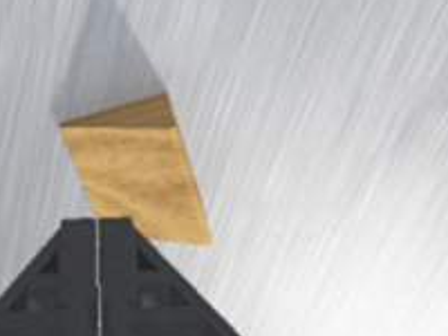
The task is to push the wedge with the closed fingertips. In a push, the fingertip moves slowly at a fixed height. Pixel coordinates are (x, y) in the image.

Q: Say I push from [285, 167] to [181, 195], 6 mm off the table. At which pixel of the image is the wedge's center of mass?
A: [148, 173]

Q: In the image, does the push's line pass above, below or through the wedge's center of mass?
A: Below it

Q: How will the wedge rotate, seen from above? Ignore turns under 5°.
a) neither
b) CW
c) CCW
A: b
